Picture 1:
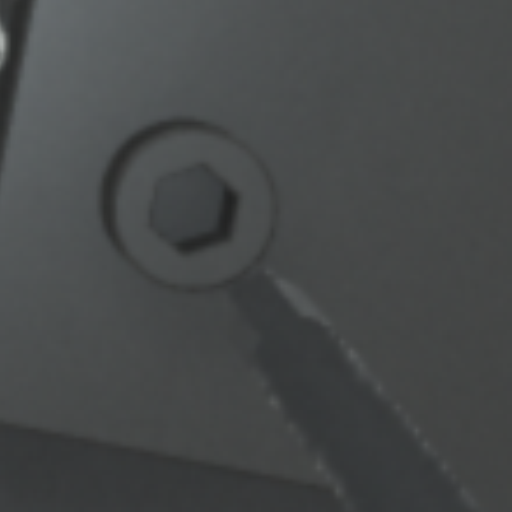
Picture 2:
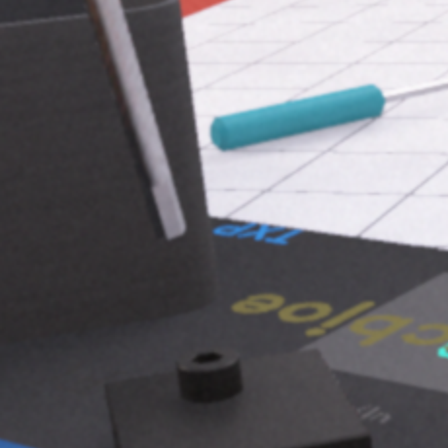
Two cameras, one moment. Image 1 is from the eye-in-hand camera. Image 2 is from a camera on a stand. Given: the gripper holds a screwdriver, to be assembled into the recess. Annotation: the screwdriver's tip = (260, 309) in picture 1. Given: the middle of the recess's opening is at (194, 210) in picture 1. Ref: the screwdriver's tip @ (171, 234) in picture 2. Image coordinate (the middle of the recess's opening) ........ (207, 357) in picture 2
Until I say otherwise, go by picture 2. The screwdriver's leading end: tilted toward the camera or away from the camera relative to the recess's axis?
Away

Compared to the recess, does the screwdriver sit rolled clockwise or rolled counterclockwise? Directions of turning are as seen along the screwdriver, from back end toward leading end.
Counterclockwise

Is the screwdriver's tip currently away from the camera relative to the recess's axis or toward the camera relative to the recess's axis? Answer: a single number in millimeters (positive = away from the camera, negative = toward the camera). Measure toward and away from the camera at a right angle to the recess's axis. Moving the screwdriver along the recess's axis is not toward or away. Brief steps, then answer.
Leading end at (171, 234), recess at (207, 357)
Gap along the axis ≈ 23.6 mm
Pushed straight in, it lands at (190, 363)
Its miss has a component of 3.7 px toward the camera
Scale that way ≈ 2.0 px/mm
Offset = 3.7 / 2.0 = 1.8 mm
Answer: -1.8

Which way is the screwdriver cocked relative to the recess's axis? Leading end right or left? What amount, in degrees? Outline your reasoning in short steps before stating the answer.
Leading end at (171, 234)
30 mm back along its center line: (121, 65)
If it were straight, that would be at (145, 56)
The difference has a component of 25.4 px left
At about 6.31 px/mm, that's 25.4 / 6.31 = 4.0 mm
Its back end leans asin(4.0 / 30) = 8° that way, so its leading end points right
Answer: 8 degrees right
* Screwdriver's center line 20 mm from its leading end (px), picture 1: (342, 417)
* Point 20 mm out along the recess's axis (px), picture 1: (236, 245)
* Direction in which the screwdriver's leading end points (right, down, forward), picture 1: [0.01, -0.22, 0.98]
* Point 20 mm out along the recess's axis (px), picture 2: (192, 249)
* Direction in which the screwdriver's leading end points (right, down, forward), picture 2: [0.18, 0.83, 0.53]
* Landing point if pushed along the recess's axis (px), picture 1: (207, 261)

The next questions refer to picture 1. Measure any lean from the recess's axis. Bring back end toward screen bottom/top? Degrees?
Toward screen top, 9°

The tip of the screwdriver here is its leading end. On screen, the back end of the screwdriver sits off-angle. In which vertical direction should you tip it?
Up

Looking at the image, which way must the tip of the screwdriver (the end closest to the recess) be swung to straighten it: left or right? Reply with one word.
right

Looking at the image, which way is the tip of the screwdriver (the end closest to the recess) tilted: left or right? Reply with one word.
left
